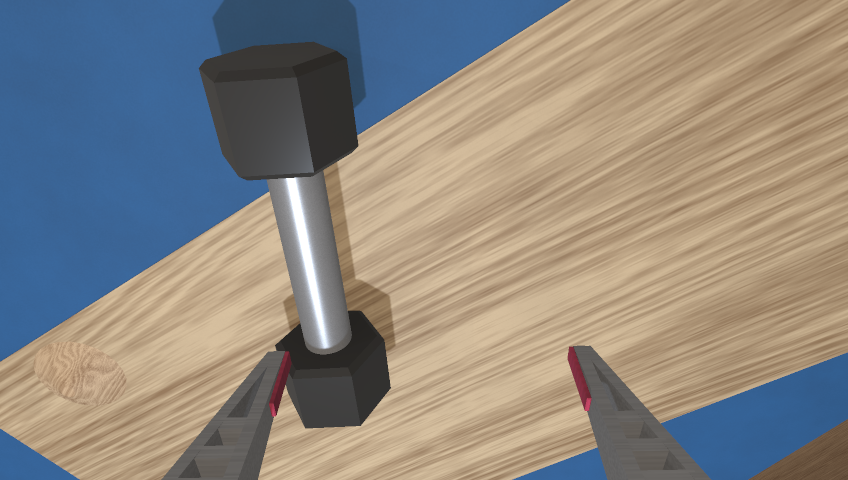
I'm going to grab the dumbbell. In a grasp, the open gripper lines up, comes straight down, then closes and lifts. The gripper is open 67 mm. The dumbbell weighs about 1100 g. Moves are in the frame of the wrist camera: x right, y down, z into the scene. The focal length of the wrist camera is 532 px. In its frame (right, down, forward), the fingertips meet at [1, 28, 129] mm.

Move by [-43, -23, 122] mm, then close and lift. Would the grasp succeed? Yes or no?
Yes
